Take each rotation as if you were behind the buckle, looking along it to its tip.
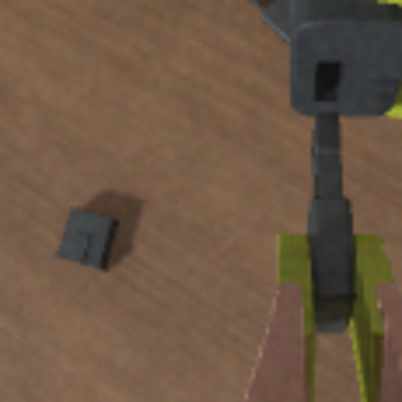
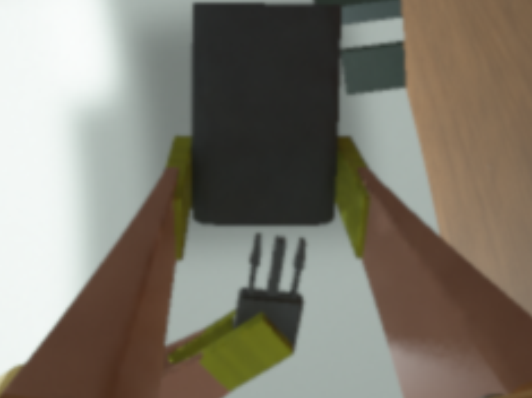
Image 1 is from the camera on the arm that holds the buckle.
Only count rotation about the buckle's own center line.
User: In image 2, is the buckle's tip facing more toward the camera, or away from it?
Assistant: Toward
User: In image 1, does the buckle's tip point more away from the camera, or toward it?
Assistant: Away
